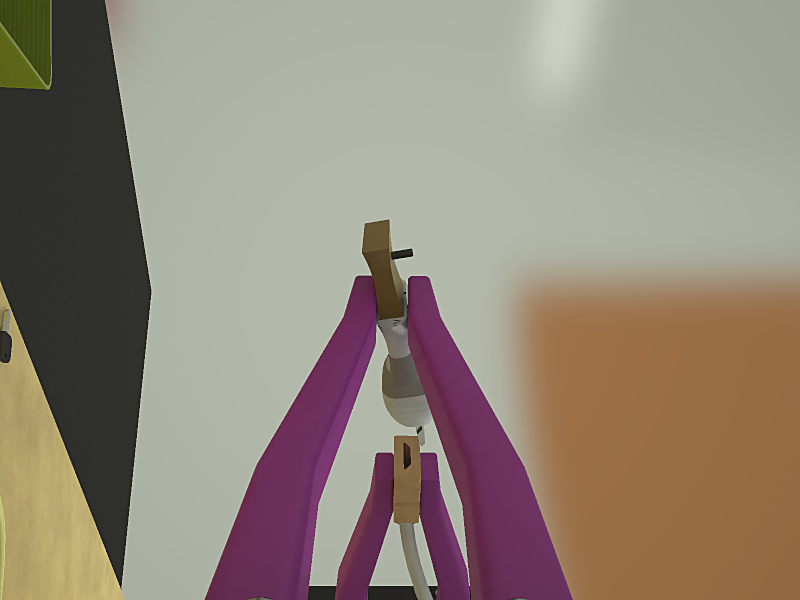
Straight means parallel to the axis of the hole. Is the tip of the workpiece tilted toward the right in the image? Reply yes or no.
yes

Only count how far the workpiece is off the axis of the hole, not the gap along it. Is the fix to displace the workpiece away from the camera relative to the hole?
No

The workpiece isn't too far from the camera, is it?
Yes, it is.

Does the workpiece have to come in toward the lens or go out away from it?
in

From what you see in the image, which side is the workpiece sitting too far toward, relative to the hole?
The right

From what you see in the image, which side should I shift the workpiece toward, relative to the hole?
The left

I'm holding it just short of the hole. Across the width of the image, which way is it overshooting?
To the right.
